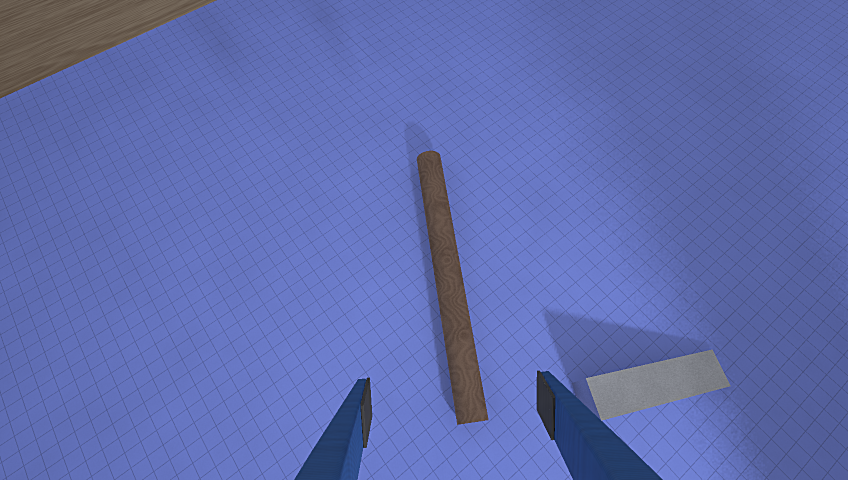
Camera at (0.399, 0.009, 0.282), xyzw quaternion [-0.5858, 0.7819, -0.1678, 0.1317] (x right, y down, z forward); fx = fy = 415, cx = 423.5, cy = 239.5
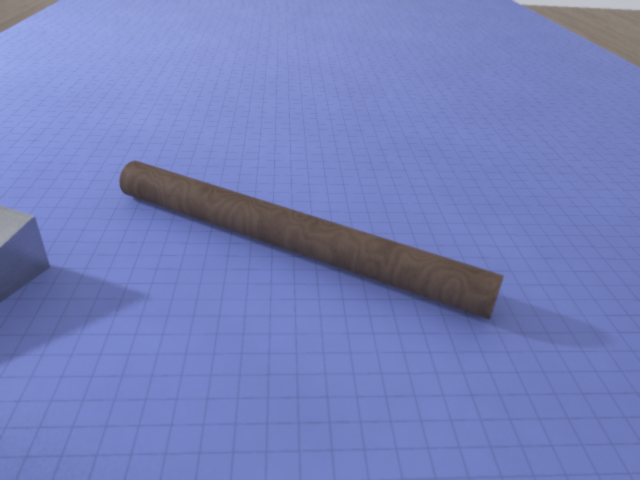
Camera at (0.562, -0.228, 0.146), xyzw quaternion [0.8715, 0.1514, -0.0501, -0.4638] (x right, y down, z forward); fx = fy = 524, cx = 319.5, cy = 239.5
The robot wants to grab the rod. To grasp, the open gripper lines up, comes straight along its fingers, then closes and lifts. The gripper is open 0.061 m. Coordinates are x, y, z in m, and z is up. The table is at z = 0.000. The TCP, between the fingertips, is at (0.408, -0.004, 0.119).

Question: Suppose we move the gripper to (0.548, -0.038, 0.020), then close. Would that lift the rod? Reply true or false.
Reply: false

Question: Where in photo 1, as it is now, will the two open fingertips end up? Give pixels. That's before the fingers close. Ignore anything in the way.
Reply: (390, 197) and (473, 193)

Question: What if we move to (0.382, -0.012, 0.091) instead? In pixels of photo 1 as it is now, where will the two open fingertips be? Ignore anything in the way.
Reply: (413, 460) and (562, 454)

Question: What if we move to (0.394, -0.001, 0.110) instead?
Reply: (374, 438) and (537, 431)

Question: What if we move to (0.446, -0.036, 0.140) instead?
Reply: (425, 261) and (591, 255)

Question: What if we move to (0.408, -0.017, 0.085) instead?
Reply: (409, 393) and (546, 387)
